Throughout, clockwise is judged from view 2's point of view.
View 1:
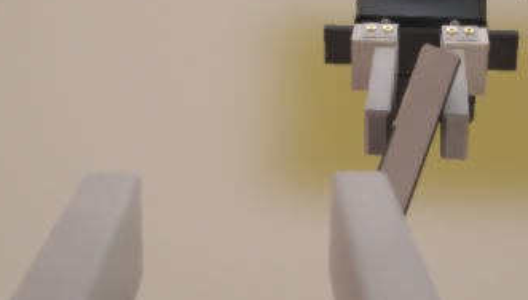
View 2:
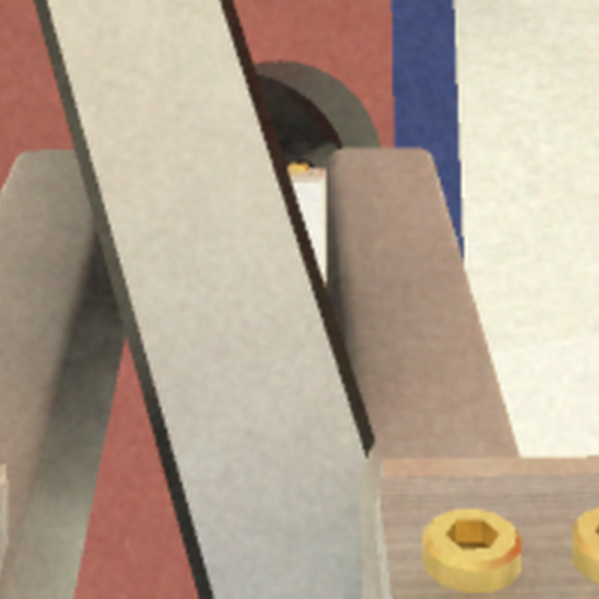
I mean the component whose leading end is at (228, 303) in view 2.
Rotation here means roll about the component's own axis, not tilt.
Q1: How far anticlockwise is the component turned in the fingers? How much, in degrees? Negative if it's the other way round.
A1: 17.9
